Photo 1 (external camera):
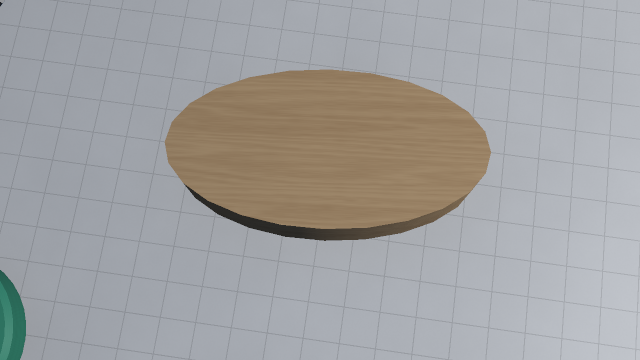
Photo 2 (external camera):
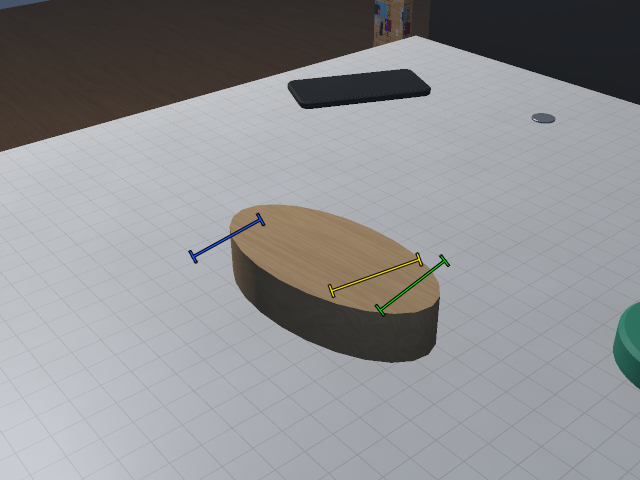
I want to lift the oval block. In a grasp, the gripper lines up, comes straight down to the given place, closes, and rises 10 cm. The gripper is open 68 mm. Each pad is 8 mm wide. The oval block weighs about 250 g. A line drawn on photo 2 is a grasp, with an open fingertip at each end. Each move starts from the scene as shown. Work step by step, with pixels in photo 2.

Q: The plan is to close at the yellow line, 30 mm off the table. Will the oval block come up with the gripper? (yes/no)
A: Open fingertips: (331, 290) and (419, 259)
Way in: a finger hits the oval block at (335, 285).
Answer: no

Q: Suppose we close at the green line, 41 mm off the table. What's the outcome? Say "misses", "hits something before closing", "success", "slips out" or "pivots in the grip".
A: Open fingertips: (380, 310) and (444, 260)
Way in: clear.
Between the pads: nothing. They close 5 mm short of it.
Answer: misses
